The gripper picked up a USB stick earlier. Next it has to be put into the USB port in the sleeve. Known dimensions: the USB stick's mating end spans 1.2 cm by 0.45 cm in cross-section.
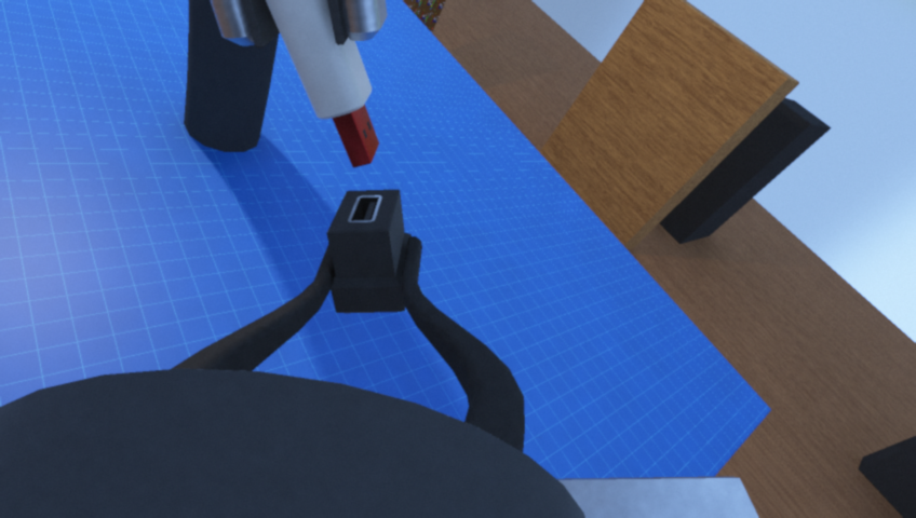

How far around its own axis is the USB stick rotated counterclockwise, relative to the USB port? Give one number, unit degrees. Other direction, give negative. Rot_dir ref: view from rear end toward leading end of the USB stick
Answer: 0
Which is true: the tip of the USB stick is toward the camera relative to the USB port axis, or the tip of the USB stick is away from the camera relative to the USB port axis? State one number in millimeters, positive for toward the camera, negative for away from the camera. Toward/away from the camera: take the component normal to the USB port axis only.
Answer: -0.2
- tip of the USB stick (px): (366, 155)
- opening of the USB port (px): (365, 208)
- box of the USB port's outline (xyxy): [350, 196, 379, 221]
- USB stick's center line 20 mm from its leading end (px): (331, 66)
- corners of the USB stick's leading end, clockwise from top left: (362, 148), (380, 143), (372, 163), (352, 168)
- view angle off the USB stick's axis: 72°
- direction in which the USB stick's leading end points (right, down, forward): [0.26, 0.80, 0.54]
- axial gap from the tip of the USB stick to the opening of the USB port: 13.1 mm
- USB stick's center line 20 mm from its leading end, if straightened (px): (352, 62)
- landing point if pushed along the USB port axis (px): (374, 206)
